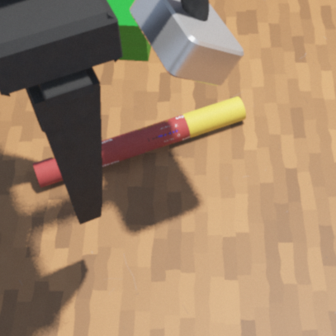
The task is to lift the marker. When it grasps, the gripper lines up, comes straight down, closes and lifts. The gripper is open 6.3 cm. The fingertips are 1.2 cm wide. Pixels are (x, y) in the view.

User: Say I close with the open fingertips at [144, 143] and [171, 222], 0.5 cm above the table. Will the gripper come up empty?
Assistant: Yes.
